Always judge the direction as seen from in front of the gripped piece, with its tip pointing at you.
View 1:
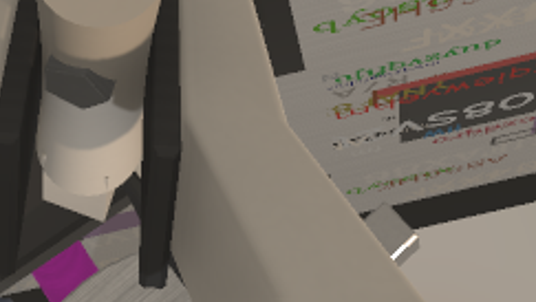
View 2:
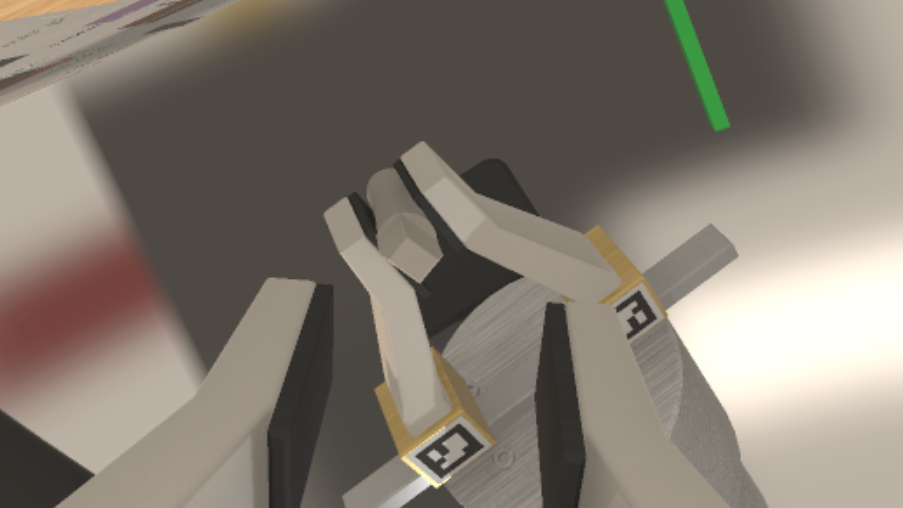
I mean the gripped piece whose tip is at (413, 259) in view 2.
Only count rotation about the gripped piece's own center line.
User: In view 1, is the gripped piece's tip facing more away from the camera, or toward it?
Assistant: Away
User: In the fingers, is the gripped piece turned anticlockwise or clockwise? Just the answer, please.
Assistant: Anticlockwise
